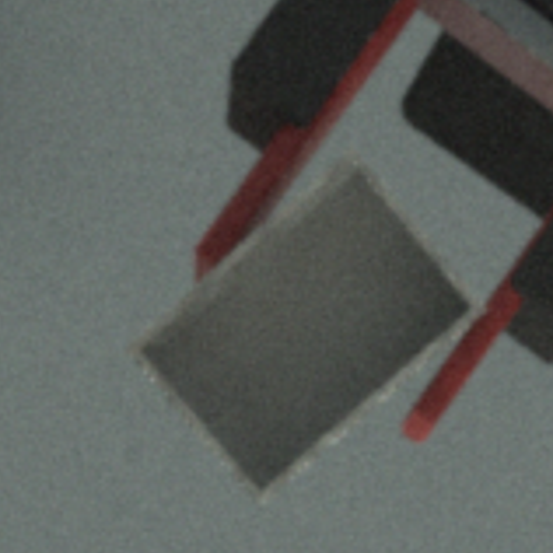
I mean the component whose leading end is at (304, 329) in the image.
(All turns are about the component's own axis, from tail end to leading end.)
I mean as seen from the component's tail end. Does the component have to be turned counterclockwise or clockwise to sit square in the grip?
Clockwise
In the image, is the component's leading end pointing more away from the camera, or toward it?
Toward
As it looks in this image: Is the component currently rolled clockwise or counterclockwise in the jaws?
Clockwise
